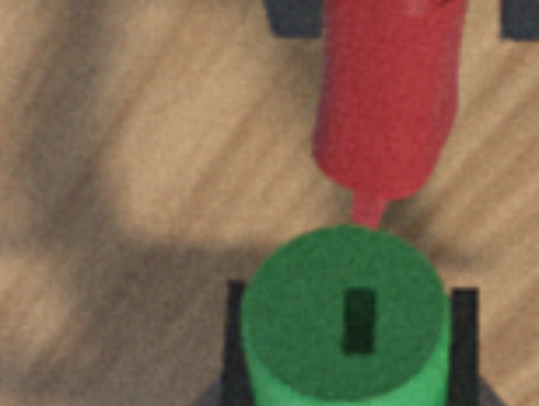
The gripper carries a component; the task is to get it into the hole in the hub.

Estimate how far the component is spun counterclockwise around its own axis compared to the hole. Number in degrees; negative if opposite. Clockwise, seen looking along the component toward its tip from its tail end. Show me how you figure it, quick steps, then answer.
Across its tip, its midline runs from [365, 190] to [388, 199]
Matched to the hole, that would run from [364, 194] to [389, 195]
So it's rolled about 21° clockwise
So: -21
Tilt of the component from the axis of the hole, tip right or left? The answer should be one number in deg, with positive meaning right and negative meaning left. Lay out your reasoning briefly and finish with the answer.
Tip at [376, 195]
30 mm back along its center line: [391, 62]
If it were straight, that would be at [372, 38]
The difference has a component of 18.4 px right
At about 10.12 px/mm, that's 18.4 / 10.12 = 1.8 mm
Its tail end leans asin(1.8 / 30) = 3° that way, so its tip points left
So: -3
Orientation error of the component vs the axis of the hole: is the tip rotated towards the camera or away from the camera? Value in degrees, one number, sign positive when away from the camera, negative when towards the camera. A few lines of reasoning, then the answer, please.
If it were straight, the component would be seen about 31° from end-on
It's seen about 26° from end-on
Its tail end leans 31 - 26 = 5° towards the camera, so its tip points away from the camera
So: 5
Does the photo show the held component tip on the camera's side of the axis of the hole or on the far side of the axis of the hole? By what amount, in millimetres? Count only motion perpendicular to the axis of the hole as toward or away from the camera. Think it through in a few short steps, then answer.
Tip at [376, 195], hole at [359, 320]
Gap along the axis ≈ 27.2 mm
Pushed straight in, it lands at [380, 302]
Its miss has a component of 16.3 px away from the camera
Scale that way ≈ 6.81 px/mm
Offset = 16.3 / 6.81 = 2.4 mm
So: Far side, 2.4 mm
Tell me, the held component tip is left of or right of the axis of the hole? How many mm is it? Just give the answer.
Right, 2.9 mm
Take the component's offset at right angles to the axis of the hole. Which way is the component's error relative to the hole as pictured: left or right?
Right
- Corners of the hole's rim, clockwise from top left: [343, 286], [376, 286], [374, 354], [341, 353]
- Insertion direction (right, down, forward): [0.02, 0.42, 0.91]
